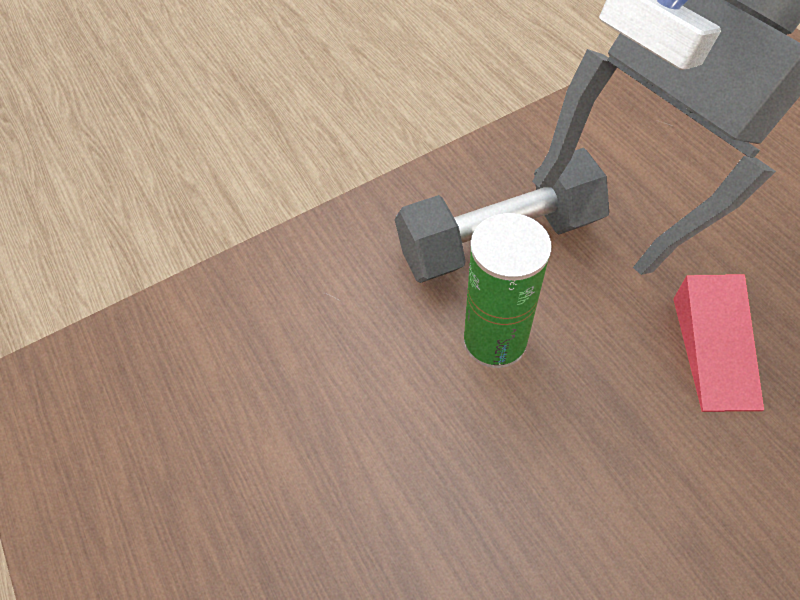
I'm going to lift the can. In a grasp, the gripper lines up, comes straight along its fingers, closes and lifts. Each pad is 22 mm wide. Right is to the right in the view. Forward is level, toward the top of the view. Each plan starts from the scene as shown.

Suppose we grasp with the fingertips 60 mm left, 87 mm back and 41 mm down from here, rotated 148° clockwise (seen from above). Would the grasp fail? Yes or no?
Yes

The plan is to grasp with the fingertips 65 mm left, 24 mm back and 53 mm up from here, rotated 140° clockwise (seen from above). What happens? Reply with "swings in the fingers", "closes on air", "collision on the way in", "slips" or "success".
slips

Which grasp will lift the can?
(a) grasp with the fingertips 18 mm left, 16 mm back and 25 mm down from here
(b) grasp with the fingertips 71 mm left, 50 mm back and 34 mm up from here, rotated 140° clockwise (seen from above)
(b)

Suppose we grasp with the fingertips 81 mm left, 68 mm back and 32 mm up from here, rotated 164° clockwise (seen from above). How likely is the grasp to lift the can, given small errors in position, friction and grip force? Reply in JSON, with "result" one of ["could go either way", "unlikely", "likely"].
{"result": "likely"}

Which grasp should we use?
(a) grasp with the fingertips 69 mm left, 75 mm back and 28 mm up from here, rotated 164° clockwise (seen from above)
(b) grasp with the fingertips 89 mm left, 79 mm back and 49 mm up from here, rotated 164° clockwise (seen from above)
(a)

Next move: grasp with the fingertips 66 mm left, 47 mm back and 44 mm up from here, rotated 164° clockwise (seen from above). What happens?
It's held firmly, and lifts cleanly.

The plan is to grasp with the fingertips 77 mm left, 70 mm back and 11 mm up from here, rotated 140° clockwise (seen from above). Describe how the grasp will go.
It's held firmly, and lifts cleanly.

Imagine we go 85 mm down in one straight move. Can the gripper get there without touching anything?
No.

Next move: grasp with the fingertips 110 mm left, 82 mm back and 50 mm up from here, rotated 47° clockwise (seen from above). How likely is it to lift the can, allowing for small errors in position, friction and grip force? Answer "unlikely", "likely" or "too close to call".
unlikely

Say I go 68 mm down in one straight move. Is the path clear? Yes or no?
No

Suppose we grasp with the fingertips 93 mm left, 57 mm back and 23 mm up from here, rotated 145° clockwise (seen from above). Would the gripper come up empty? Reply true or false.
false
